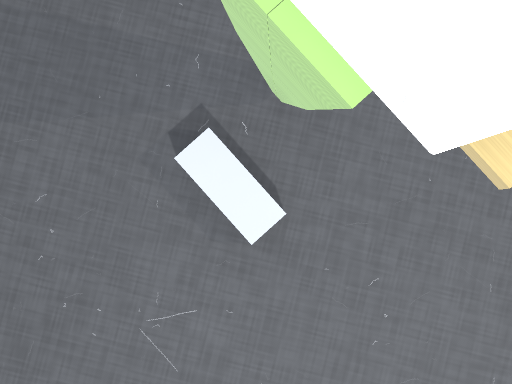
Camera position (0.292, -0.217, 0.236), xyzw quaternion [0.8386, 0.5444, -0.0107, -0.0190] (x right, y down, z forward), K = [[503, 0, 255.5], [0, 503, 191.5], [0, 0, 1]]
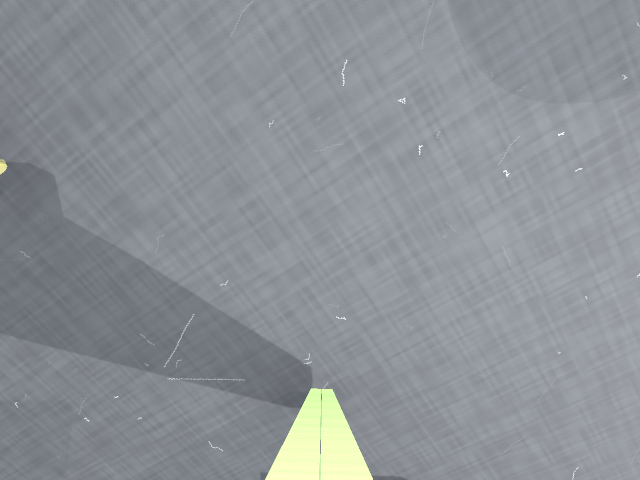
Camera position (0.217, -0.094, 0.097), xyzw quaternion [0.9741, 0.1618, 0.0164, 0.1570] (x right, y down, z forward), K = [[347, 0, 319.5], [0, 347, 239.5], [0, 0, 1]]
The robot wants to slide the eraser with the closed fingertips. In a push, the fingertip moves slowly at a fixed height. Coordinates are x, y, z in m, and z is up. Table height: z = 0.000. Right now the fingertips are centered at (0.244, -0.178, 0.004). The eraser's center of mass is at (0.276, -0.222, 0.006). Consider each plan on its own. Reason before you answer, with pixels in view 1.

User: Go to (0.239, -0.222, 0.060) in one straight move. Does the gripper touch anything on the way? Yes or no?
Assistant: Path of the gripper's tip: (290, 85) to (181, 82)
Height above the table: 0.004 m to 0.060 m
Nothing is in the way.
Answer: No

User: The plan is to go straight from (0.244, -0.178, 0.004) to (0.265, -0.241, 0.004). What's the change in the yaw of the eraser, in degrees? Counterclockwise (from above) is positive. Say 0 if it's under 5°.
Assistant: Center of mass: (230, 186)
Path: (290, 85) to (183, 180)
Looking along the push, its line passes 0.017 m right of the center of mass.
Pushing on the right turns it counterclockwise.
Answer: 54
